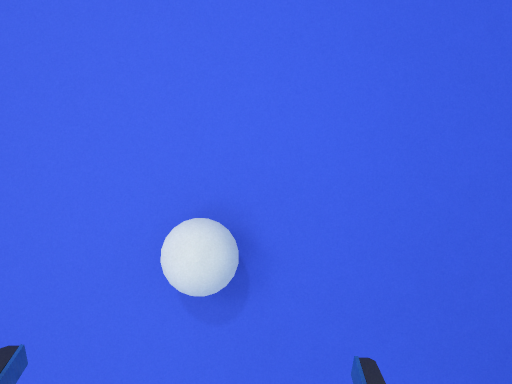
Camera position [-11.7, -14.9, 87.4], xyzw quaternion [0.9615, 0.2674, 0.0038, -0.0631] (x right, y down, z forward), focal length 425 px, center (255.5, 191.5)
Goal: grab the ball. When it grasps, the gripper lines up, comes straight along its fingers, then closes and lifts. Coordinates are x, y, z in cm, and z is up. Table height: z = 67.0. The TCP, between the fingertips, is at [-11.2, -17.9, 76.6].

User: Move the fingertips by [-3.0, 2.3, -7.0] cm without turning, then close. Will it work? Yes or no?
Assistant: No

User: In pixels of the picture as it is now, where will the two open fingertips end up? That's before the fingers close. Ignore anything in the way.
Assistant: [81, 221] and [272, 229]

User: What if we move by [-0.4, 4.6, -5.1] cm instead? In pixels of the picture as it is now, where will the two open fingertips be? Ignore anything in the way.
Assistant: [156, 201] and [365, 210]

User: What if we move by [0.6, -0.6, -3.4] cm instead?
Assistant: [84, 354] and [330, 362]
